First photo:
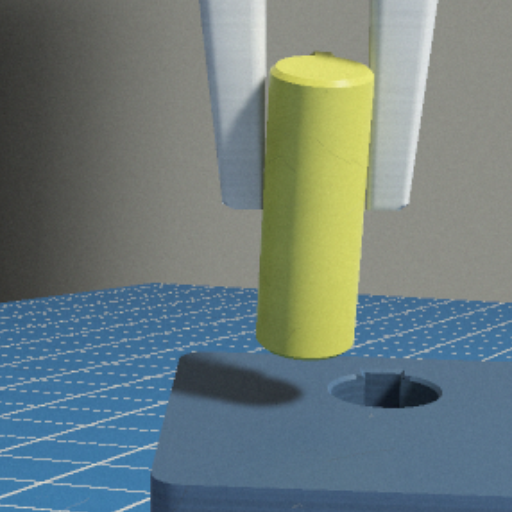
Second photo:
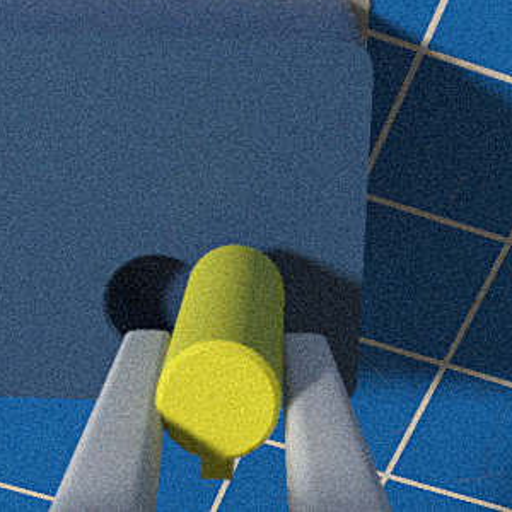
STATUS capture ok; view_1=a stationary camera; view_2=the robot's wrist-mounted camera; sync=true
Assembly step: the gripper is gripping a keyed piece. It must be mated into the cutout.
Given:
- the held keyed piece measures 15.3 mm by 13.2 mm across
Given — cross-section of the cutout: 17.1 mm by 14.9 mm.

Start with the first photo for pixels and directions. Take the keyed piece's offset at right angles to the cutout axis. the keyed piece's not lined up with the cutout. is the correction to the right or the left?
to the right

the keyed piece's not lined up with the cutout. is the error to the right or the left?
to the left

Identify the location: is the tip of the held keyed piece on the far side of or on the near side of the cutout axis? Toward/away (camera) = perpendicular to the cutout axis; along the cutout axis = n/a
near side

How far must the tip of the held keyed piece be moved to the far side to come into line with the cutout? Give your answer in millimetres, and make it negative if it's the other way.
6.8

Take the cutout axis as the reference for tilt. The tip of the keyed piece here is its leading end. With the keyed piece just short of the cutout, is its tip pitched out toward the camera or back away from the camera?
Back away from the camera

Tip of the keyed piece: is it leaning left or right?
Left.

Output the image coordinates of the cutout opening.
[384, 389]

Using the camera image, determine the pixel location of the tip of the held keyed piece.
[304, 342]

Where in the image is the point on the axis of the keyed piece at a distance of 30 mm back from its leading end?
[318, 127]

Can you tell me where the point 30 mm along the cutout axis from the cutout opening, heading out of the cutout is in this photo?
[395, 177]

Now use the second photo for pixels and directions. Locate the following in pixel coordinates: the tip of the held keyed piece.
[235, 290]

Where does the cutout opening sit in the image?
[157, 304]

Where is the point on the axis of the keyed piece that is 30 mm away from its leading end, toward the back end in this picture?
[222, 374]

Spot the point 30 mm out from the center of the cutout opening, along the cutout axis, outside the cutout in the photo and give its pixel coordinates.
[135, 414]

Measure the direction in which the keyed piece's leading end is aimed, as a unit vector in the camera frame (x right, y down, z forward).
[0.04, -0.11, 0.99]

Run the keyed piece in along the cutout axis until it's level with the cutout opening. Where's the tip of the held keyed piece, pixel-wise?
[237, 265]

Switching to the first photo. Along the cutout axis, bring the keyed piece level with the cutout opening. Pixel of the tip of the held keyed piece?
[302, 401]

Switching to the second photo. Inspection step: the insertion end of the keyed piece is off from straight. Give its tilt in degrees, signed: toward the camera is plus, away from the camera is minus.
-7°
